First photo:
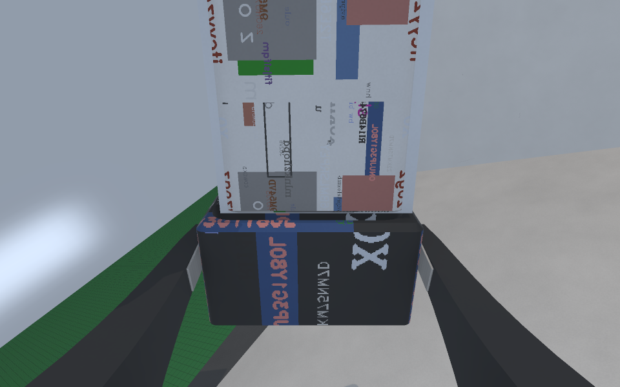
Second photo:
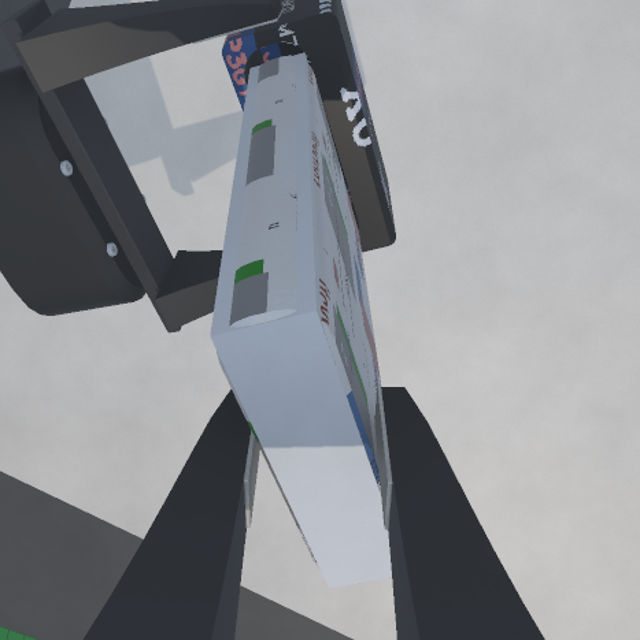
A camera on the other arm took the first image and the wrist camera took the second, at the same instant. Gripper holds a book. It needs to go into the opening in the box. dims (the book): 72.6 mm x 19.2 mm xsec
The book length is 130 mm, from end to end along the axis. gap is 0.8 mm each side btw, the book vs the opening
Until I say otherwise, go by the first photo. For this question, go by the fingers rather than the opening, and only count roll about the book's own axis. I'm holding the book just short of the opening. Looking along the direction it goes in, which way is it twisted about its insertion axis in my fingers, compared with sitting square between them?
Counterclockwise
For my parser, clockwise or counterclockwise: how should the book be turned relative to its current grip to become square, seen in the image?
clockwise
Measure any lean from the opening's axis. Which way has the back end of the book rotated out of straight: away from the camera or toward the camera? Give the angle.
Away from the camera, 2°
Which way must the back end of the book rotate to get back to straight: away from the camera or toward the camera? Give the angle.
Toward the camera, 2°
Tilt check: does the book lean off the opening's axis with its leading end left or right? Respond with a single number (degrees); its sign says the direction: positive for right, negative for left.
0
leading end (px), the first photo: [314, 204]
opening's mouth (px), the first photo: [307, 208]
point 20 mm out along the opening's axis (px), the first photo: [307, 159]
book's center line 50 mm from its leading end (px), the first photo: [313, 70]
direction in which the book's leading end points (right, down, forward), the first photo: [0.01, 0.94, 0.35]
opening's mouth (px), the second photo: [305, 156]
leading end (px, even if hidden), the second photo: [309, 165]
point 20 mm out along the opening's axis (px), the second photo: [304, 185]
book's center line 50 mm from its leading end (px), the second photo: [313, 244]
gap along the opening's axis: 1 mm
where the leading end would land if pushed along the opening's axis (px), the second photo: [309, 163]
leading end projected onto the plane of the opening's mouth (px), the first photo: [314, 207]
